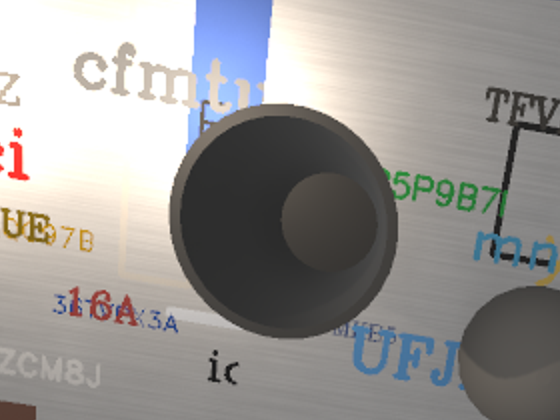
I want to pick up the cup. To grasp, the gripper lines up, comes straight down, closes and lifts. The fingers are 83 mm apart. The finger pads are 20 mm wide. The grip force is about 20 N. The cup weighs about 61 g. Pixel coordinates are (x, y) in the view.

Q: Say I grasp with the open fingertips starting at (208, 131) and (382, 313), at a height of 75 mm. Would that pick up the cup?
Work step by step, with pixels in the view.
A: Way in: clear.
The fingers overlap it by 20 mm from their tips.
Width at the pads: 70 mm
Once gripped, the pads press on it head-on.
Weight: about 61 g
Center of mass: (312, 224), 3 mm horizontally from the middle of where it's gripped
The pads can hold that.
Answer: Yes
